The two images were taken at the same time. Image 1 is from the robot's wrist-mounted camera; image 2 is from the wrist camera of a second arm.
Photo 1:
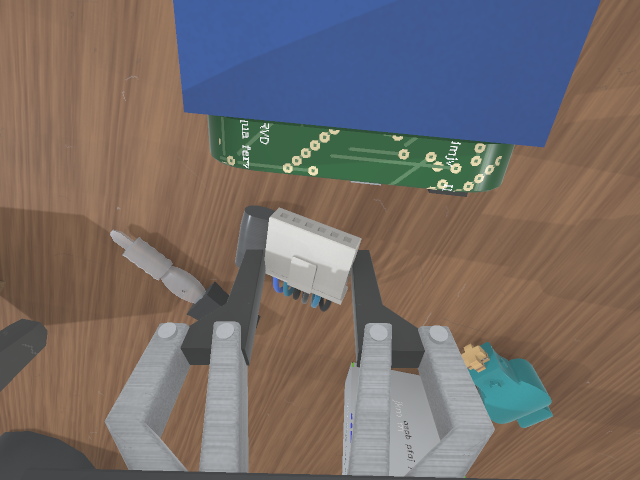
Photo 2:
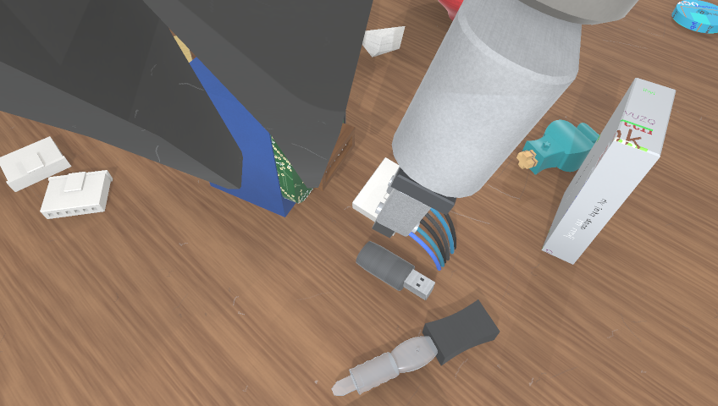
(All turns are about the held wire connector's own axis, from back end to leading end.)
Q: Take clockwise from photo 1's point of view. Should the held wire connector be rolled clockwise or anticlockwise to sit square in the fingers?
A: anticlockwise
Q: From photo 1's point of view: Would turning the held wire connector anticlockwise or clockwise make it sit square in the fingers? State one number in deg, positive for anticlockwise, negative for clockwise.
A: 19.9
